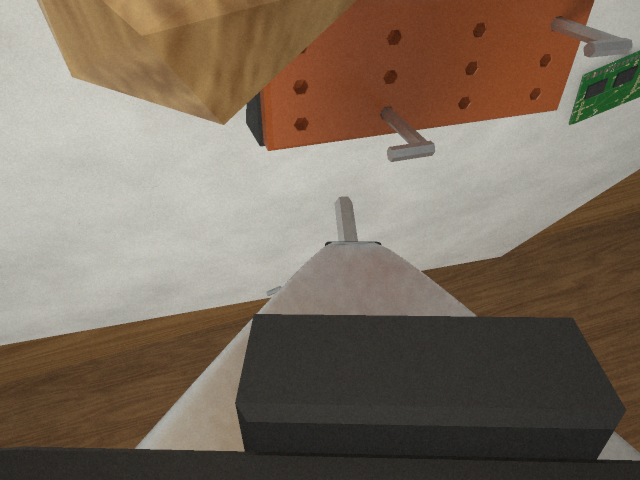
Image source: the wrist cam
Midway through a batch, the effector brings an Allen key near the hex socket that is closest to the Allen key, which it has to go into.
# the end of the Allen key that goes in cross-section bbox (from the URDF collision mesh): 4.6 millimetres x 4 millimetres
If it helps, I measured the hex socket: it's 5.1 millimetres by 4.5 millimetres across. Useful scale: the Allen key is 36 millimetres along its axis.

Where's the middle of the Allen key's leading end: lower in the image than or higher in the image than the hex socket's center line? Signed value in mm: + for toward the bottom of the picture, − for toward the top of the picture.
0.1
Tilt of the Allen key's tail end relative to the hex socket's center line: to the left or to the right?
Left
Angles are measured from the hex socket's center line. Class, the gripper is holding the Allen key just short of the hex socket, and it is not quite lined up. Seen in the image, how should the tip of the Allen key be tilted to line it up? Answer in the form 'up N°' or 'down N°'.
down 5.5°
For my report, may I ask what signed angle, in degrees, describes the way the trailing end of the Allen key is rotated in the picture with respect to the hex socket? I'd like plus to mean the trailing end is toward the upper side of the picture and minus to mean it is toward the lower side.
-5.5°
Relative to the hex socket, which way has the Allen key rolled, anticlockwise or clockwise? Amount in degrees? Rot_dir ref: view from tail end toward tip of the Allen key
0.0 degrees
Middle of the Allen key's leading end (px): x=343, y=202
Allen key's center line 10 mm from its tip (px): x=346, y=228
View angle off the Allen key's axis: 39.8 degrees
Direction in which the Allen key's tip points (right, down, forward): [-0.04, -0.69, 0.72]
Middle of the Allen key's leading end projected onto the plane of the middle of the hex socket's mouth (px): x=294, y=125
